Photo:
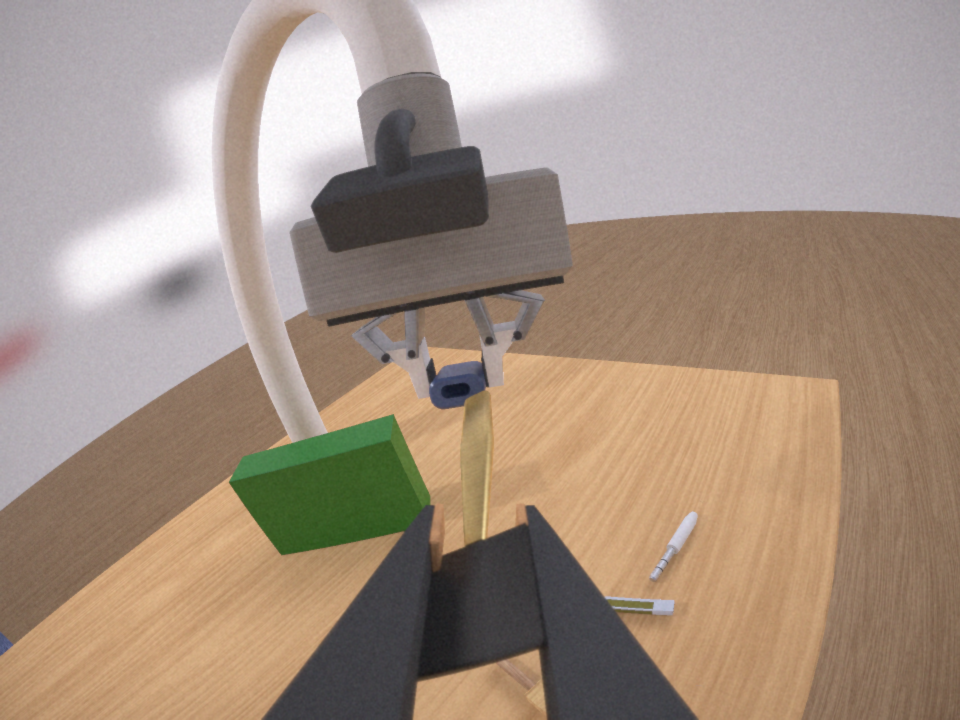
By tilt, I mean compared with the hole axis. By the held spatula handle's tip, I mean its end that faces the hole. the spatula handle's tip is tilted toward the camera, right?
yes
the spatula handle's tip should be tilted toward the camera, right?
no
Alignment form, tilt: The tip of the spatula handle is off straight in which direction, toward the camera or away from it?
The tip is off straight by 3.1° toward the camera.
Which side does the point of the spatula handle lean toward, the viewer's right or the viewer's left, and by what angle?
The viewer's left, 3.8°
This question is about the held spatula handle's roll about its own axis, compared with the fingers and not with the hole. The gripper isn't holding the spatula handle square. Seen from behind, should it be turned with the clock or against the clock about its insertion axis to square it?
It should be turned with the clock.
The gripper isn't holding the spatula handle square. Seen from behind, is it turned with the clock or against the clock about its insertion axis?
It's turned against the clock.
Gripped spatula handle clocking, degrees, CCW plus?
+27.3°
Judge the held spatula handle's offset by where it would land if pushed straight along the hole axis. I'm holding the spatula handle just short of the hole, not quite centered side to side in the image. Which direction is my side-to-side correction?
Leftward.
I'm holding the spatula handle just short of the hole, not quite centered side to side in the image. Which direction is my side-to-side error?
Rightward.
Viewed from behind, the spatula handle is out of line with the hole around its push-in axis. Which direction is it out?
Counterclockwise
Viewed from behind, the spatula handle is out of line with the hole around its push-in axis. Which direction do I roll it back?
Clockwise
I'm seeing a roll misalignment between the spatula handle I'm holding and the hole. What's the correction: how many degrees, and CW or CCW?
17.0° CW
